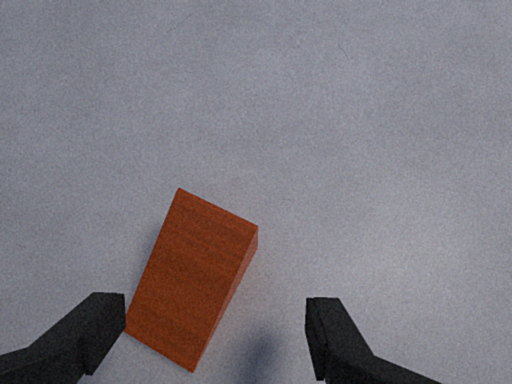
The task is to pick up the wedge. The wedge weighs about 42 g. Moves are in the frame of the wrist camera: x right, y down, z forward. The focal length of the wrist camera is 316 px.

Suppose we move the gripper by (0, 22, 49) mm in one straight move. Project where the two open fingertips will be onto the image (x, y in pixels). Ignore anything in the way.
(164, 318) and (289, 320)

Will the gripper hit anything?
Yes.
